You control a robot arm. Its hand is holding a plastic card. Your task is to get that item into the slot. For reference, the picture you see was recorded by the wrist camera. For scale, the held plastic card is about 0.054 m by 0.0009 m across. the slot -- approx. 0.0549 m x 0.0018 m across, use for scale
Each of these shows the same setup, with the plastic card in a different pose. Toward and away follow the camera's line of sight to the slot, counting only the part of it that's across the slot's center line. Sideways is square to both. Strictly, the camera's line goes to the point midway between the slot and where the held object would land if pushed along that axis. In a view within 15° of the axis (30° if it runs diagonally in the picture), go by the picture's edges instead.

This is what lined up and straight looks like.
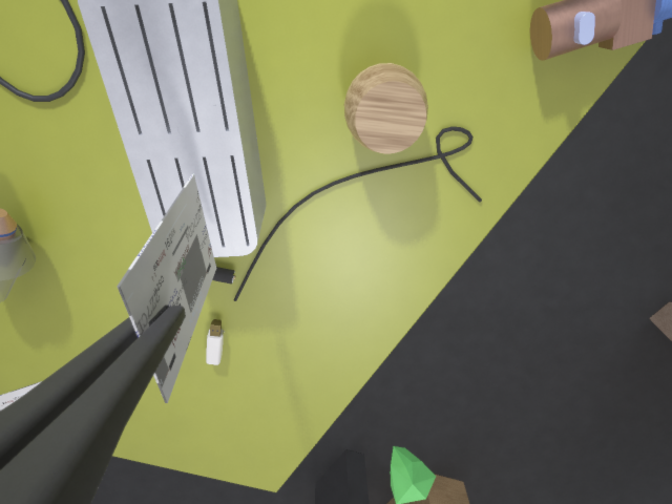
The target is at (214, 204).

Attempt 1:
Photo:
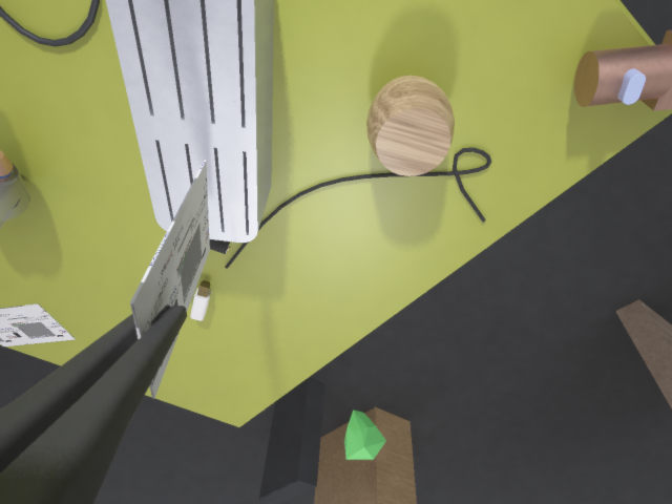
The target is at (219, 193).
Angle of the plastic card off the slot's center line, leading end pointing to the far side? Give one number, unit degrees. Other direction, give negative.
2.6
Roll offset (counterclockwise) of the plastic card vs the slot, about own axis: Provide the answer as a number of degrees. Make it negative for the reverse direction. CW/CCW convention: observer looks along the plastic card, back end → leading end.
-2.9
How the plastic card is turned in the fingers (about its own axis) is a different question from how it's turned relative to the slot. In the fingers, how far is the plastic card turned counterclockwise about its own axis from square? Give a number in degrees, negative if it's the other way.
-11.5
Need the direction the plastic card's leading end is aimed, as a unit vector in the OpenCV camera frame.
[0.01, -0.65, 0.76]

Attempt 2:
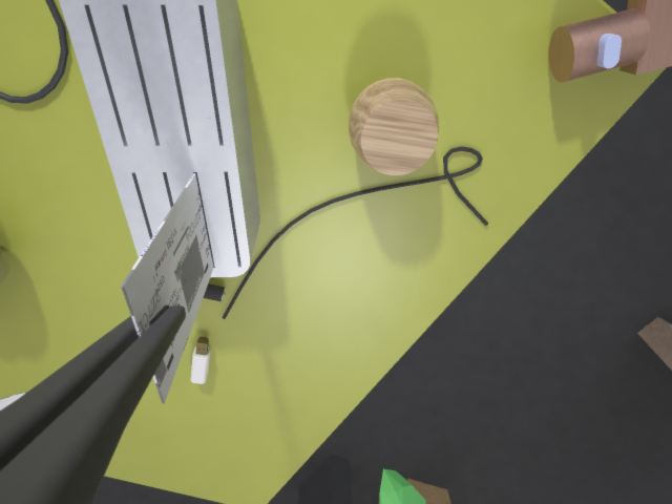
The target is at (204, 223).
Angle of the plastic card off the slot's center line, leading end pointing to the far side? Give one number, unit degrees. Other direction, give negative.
0.2
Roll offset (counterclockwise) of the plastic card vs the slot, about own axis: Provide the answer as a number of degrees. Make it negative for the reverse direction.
0.0
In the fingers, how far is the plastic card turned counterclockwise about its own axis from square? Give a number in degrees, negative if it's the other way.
-2.3
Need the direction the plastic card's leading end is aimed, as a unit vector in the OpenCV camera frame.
[-0.04, -0.54, 0.84]

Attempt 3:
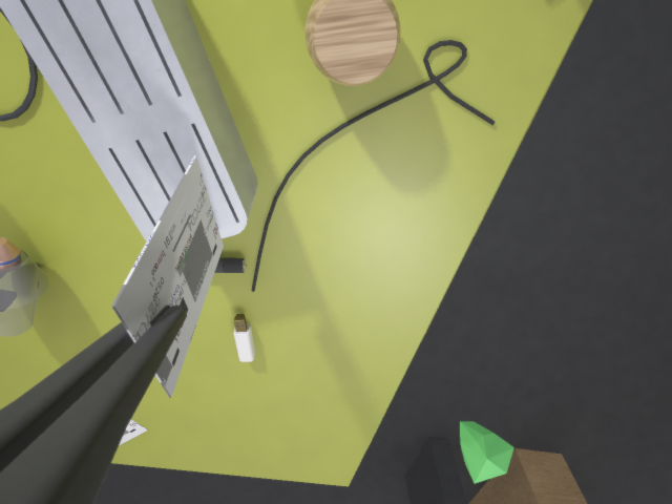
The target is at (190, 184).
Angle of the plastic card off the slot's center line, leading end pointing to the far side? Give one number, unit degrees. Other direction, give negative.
-10.4
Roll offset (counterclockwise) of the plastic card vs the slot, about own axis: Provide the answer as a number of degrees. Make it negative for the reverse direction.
-13.1
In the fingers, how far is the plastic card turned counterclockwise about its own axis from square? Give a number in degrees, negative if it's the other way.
0.4
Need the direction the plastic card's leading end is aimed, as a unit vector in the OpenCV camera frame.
[0.03, -0.68, 0.73]

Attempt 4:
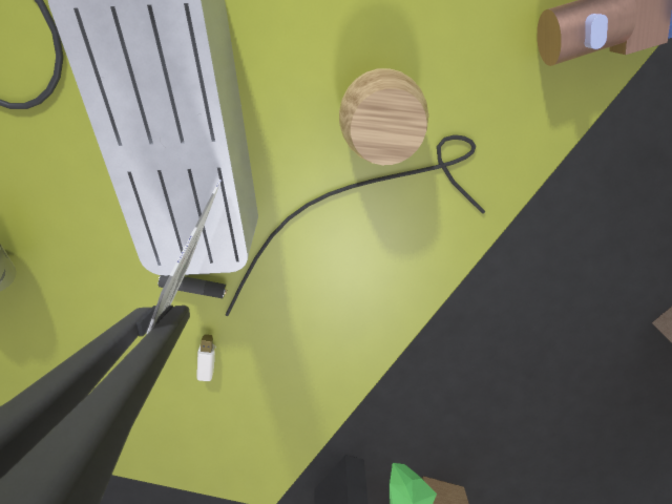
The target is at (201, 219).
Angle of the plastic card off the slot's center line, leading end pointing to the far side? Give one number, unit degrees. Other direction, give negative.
0.0
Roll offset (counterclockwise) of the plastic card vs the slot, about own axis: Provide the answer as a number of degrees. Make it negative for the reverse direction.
-28.7
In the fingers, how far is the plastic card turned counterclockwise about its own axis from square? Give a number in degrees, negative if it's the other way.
-28.7
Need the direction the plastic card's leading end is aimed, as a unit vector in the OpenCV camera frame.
[-0.03, -0.54, 0.84]

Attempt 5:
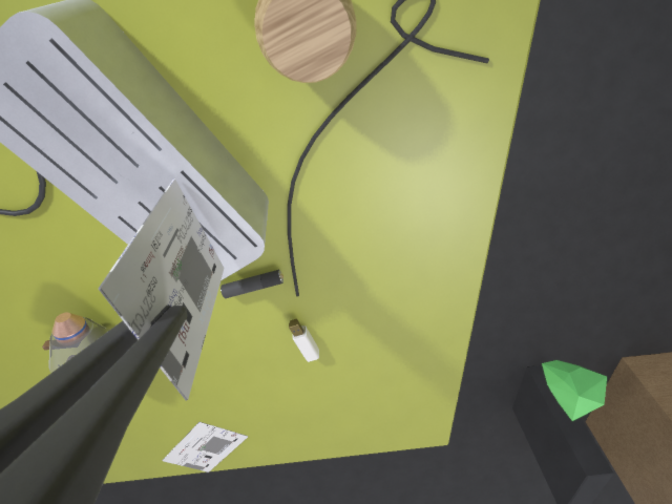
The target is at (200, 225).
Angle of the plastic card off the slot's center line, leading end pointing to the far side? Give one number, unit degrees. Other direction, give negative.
4.5
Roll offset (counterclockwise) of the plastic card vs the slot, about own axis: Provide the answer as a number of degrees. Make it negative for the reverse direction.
-16.6
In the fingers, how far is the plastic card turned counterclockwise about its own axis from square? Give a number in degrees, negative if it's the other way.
14.6
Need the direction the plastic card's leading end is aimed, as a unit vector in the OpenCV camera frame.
[-0.08, -0.53, 0.85]

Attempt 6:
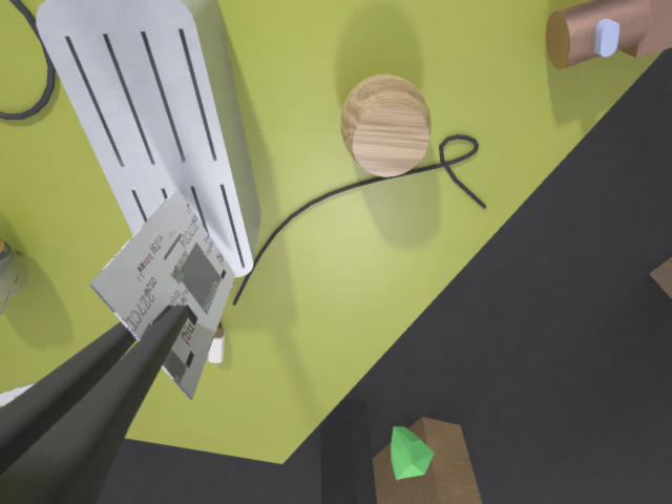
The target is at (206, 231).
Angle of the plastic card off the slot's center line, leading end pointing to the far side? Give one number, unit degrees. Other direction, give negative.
10.9
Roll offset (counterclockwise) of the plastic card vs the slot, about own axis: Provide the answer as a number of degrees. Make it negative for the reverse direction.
20.7
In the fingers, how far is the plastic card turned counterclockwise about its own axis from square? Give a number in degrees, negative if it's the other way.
21.8
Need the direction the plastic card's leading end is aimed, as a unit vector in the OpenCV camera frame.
[-0.04, -0.47, 0.88]

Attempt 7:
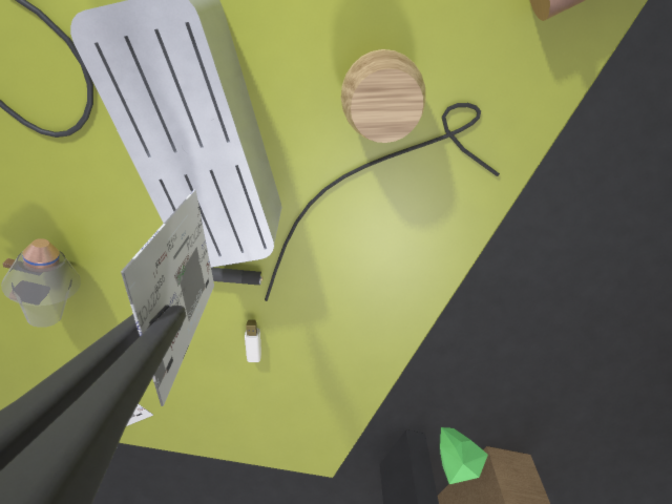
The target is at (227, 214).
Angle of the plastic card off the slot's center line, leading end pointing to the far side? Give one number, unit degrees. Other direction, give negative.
9.9
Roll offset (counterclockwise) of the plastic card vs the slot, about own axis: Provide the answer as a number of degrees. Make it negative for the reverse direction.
-8.6
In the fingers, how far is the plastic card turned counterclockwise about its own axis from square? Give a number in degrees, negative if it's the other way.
0.0
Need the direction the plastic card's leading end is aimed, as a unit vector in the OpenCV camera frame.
[-0.06, -0.42, 0.90]
